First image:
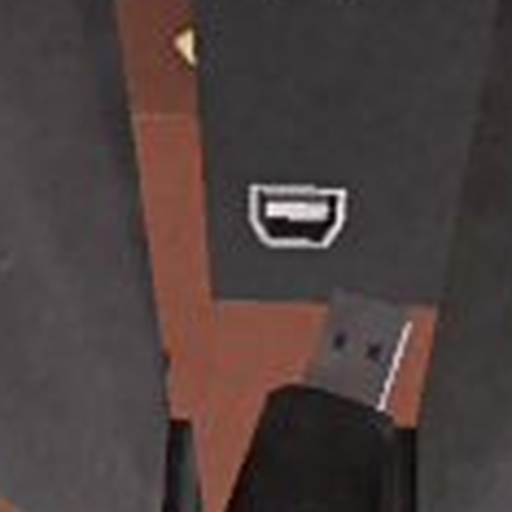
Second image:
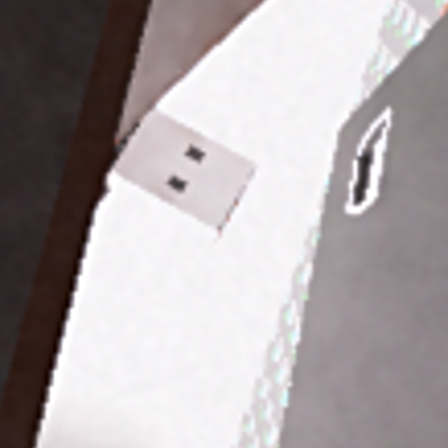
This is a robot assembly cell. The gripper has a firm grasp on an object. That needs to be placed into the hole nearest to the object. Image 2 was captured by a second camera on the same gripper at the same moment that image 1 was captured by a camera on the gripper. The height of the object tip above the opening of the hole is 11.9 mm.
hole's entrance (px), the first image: (296, 217)
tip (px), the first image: (371, 315)
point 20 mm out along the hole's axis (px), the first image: (290, 382)
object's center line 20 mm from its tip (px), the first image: (310, 490)
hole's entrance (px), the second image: (367, 166)
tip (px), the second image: (234, 209)
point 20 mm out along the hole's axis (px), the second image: (171, 114)
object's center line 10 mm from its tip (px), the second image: (144, 160)
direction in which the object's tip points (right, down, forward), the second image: [0.84, 0.48, -0.24]
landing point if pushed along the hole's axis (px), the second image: (354, 242)
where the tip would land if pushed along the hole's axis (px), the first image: (372, 219)
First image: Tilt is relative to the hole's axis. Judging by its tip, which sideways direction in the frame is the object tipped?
Right
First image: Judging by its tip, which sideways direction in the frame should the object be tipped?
Left
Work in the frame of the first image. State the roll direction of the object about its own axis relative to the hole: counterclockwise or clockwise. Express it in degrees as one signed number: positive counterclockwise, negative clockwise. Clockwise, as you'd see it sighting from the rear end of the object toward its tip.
0
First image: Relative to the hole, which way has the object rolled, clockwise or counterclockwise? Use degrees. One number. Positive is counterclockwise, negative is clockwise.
0
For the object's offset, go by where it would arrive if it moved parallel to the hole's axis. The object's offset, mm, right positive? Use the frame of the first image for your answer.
8.0 mm
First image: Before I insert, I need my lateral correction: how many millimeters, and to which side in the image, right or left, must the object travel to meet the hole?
8.0 mm, left
